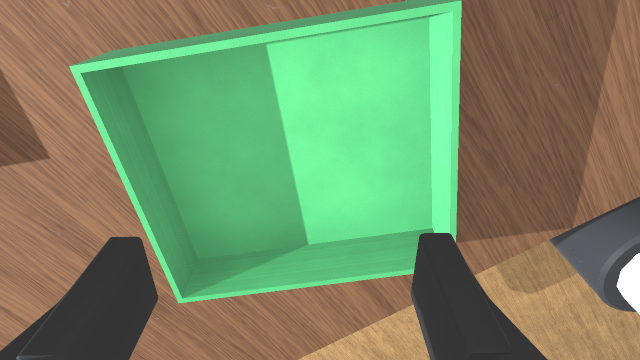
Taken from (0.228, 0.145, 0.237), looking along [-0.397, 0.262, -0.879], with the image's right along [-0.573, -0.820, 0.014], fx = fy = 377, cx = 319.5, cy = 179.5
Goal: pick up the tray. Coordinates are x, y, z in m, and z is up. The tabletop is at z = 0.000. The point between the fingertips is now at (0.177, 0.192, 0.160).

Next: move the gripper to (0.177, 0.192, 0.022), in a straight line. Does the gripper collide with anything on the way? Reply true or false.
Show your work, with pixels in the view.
Path of the gripper's tip: (283, 267) to (300, 108)
Height above the table: 0.160 m to 0.022 m
Nothing is in the way.
Answer: false
